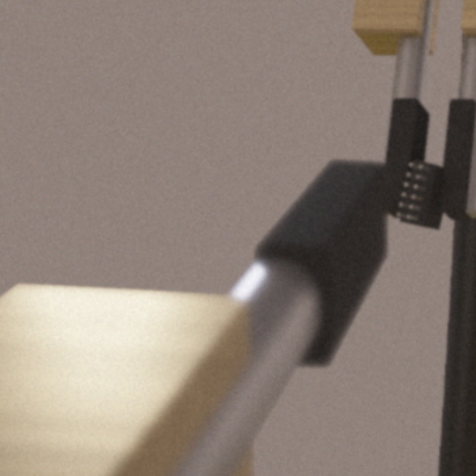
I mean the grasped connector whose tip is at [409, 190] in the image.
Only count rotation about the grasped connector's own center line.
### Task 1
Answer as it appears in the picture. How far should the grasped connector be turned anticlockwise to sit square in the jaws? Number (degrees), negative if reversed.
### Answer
11

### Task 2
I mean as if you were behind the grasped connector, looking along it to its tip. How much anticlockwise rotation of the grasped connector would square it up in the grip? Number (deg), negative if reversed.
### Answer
-11
